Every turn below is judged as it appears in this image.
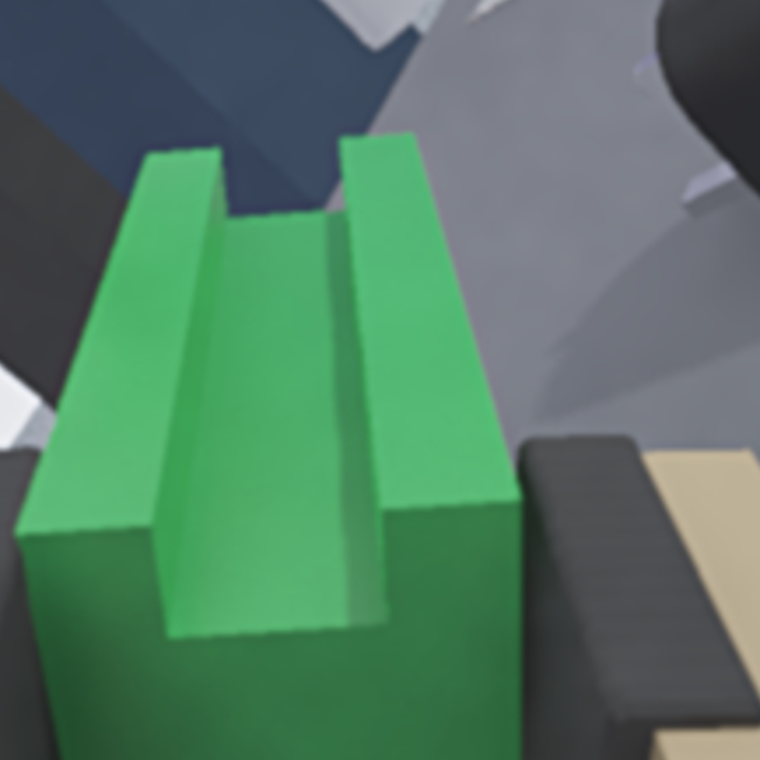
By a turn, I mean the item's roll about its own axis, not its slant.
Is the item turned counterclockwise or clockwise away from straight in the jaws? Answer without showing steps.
Counterclockwise
